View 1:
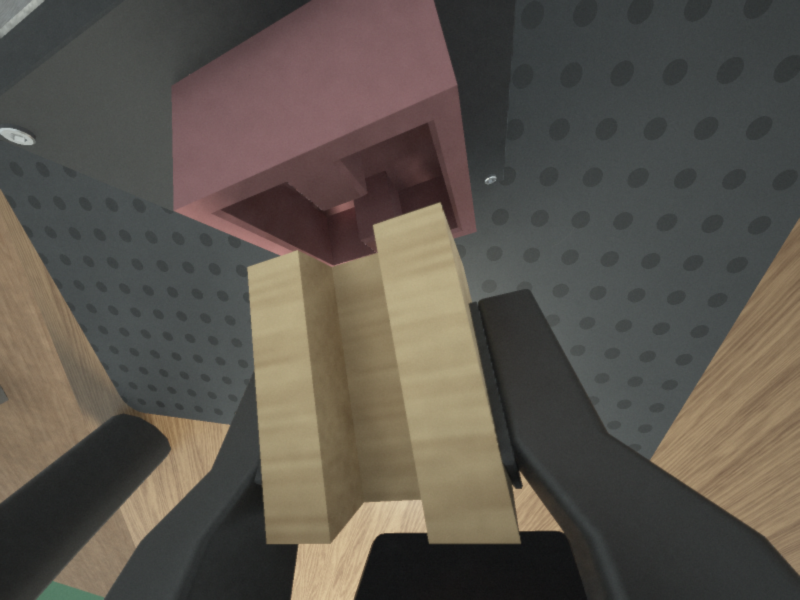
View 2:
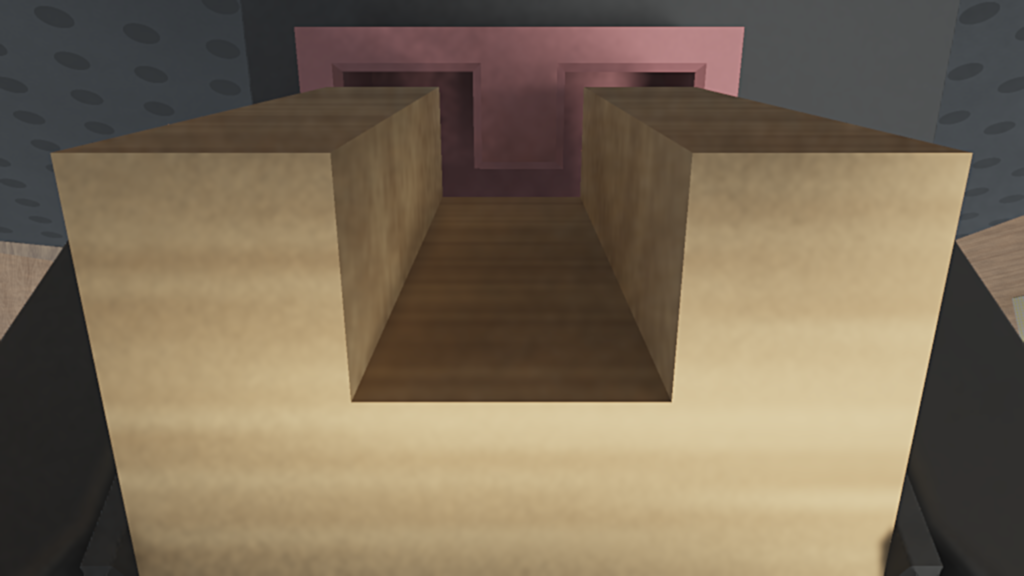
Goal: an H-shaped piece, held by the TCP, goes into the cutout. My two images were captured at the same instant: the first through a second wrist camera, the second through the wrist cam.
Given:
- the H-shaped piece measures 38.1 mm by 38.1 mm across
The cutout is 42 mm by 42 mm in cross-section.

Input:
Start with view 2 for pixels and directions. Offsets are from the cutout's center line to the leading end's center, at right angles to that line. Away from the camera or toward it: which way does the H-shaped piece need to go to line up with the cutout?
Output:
away

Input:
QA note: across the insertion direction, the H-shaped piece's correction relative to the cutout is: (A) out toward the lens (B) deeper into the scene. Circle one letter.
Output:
B

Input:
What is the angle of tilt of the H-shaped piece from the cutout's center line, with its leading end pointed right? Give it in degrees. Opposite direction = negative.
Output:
0
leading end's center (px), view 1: (376, 266)
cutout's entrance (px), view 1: (363, 223)
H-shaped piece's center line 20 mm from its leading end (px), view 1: (390, 350)
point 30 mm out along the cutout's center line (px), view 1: (385, 346)
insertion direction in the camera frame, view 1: [-0.18, -0.96, 0.21]
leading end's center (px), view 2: (511, 262)
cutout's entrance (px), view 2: (518, 244)
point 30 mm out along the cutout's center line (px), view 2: (520, 335)
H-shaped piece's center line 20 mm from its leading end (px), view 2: (511, 331)
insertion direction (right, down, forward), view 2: [0.00, -0.32, 0.95]
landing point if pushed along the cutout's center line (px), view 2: (511, 237)
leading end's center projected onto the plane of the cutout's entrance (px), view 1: (368, 224)

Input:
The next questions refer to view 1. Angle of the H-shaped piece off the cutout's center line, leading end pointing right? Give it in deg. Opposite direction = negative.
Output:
0
